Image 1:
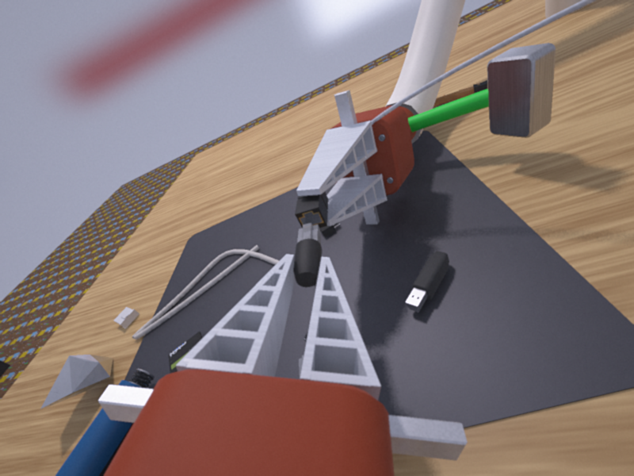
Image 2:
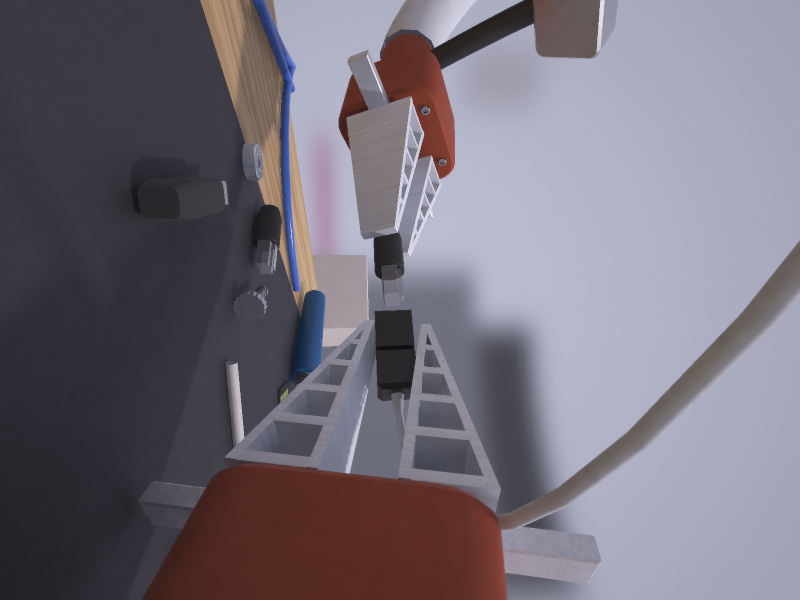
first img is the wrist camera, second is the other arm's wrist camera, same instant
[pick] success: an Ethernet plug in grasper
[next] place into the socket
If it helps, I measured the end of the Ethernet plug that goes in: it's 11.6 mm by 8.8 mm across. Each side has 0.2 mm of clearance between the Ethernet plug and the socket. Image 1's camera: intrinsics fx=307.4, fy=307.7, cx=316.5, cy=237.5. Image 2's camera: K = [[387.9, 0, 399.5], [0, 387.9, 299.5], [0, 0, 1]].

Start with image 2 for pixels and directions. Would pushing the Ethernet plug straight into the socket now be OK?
No. Roll the Ethernet plug 4.8° counterclockwise, as seen from its rear end. Then guide it straight in.
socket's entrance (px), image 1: x=311, y=220
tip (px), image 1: x=310, y=230
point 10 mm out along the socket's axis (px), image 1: x=310, y=230
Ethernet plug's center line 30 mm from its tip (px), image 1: x=307, y=266
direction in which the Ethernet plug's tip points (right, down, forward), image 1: [0.02, -0.63, 0.77]
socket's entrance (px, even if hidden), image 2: x=392, y=320
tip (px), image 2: x=391, y=299
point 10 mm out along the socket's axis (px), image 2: x=391, y=300
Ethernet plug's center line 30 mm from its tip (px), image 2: x=388, y=246
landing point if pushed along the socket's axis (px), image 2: x=392, y=320
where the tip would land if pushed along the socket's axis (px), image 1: x=311, y=220
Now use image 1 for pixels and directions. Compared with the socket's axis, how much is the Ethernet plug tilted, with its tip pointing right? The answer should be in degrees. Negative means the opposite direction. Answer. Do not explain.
-1.4
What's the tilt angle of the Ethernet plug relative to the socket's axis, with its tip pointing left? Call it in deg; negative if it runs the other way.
1.4
